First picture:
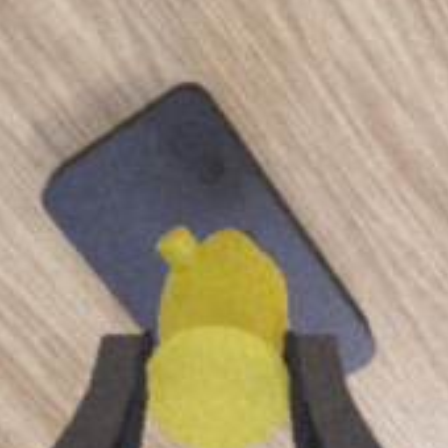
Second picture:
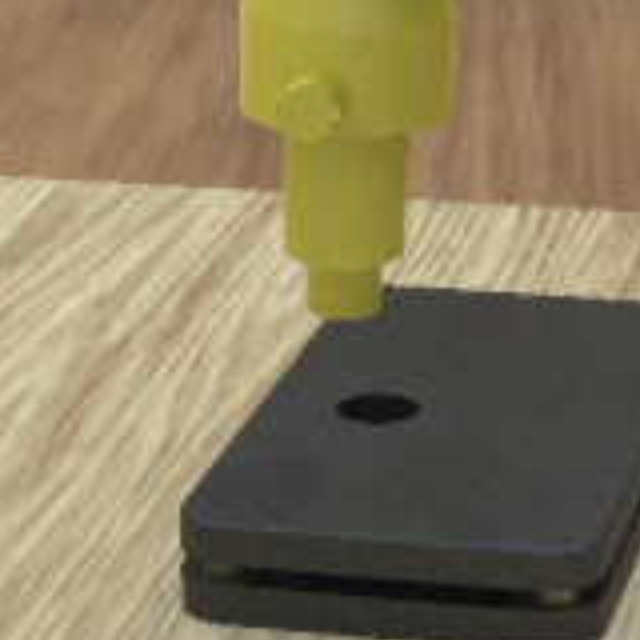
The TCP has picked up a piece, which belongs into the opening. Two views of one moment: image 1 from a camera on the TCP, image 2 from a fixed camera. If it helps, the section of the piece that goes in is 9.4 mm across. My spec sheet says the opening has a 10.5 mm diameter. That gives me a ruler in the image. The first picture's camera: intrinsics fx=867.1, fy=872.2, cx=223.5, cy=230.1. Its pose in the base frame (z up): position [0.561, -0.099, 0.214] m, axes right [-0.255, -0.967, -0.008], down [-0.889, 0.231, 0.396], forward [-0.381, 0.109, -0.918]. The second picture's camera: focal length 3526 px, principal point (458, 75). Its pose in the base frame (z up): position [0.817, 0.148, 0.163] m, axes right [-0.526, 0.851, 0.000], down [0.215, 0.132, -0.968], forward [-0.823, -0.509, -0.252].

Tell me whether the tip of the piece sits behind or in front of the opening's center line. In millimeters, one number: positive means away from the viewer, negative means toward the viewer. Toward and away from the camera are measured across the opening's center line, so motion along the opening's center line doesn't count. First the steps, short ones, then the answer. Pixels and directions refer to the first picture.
The first picture: tip at (230, 246), opening at (236, 247)
The second picture: tip at (343, 307), opening at (378, 408)
Let g be the gap along the axis, d the offset away from the first picture's camera, and s the offset to the right in the first picture
s ≈ -1.6 mm
In the first picture it looks -0.1 mm out along the axis: 0.41 g + 0.91 d + 0.01 s = -0.1
In the second picture it looks 12.3 mm out along the axis: 0.94 g + 0.23 d + 0.25 s = 12.3
Solving: g = 15.2 mm, d = -6.9 mm
Answer: -6.9
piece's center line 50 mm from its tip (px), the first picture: (219, 360)
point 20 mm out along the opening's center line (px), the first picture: (237, 282)
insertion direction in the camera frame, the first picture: [0.01, -0.40, 0.92]
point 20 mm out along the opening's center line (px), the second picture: (377, 254)
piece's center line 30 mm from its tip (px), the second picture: (347, 69)
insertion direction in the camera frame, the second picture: [0.00, 0.97, 0.25]
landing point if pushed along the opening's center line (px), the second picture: (344, 425)
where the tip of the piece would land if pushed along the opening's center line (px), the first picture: (230, 221)
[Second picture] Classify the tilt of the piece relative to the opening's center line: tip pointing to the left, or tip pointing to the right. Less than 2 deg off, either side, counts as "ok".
ok
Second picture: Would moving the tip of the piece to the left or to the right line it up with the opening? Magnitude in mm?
right, 4.1 mm
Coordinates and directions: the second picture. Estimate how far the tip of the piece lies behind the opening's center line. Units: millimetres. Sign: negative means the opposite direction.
-5.9
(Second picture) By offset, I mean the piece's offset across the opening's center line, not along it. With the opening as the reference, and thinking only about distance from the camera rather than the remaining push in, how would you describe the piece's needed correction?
Further from the camera
